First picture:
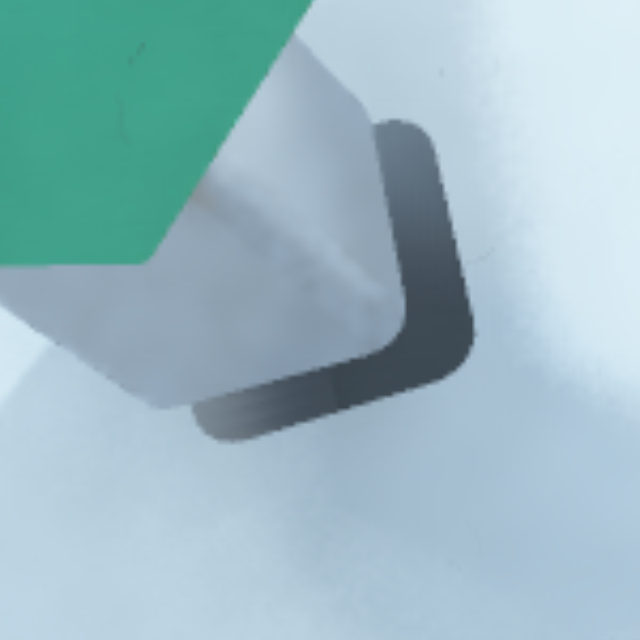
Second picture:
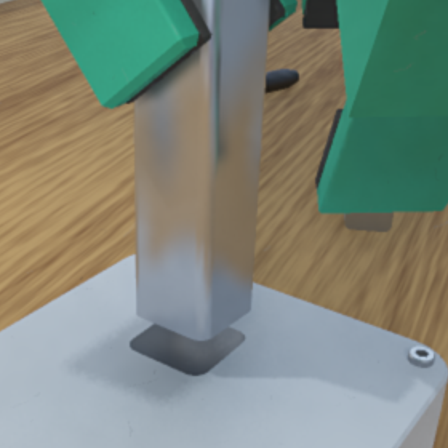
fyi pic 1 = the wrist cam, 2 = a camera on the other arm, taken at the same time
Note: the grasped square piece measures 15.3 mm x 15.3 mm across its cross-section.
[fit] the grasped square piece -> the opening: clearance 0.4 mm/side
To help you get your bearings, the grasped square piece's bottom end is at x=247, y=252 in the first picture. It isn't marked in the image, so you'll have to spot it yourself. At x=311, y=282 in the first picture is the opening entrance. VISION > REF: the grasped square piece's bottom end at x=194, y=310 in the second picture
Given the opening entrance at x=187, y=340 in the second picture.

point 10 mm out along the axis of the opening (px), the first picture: x=243, y=223
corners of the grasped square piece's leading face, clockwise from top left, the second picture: x=130, y=313, x=186, y=280, x=256, y=307, x=203, y=343
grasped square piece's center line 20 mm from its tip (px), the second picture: x=196, y=200
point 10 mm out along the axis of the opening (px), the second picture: x=188, y=291
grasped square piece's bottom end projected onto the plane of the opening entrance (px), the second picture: x=193, y=342
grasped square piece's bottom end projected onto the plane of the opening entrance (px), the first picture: x=292, y=290

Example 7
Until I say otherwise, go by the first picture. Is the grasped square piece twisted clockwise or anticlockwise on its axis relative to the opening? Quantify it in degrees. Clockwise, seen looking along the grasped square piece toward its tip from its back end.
2° clockwise

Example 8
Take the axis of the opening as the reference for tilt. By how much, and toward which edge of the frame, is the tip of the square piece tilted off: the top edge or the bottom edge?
2° toward the top edge

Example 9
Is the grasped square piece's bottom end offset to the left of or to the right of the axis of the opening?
left

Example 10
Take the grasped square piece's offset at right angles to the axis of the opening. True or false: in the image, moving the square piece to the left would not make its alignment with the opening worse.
False

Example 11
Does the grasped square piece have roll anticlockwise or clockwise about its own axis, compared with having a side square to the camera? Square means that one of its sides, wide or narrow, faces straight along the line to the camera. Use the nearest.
clockwise

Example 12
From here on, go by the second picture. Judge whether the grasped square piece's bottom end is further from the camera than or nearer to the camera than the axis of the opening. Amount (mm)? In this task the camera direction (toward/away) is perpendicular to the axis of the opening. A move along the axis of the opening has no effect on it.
1 mm nearer
